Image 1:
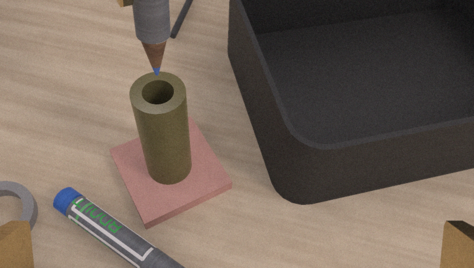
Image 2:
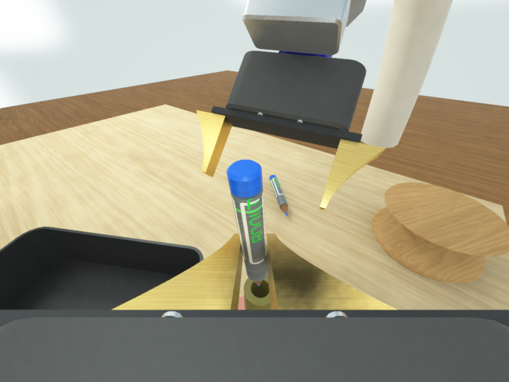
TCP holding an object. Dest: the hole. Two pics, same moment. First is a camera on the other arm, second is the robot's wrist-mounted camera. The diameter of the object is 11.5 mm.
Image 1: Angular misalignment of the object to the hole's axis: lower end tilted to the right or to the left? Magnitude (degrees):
3° left
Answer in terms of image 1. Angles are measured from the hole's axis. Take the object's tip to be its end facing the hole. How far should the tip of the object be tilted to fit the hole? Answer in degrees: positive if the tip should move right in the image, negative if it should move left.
+3°
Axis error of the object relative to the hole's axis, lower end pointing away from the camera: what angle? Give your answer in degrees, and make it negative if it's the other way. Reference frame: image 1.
-6
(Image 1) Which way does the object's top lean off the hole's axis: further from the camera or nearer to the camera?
Further
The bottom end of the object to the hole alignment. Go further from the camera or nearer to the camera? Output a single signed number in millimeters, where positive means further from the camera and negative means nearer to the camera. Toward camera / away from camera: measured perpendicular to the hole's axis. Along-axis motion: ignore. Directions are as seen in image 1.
-2.1
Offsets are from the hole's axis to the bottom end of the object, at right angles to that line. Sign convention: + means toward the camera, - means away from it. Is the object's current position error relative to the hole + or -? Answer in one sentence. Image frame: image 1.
The error is -.
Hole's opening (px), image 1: (157, 92)
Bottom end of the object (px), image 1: (156, 74)
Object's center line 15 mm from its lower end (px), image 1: (153, 40)
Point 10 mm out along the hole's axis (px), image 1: (154, 73)
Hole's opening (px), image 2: (260, 288)
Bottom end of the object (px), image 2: (258, 285)
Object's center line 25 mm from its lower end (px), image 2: (256, 264)
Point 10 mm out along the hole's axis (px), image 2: (260, 279)
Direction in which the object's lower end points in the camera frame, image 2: [0.07, 0.74, 0.67]
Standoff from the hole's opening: 7.2 mm
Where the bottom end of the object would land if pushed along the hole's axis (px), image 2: (258, 291)
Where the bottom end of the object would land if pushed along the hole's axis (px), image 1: (158, 87)
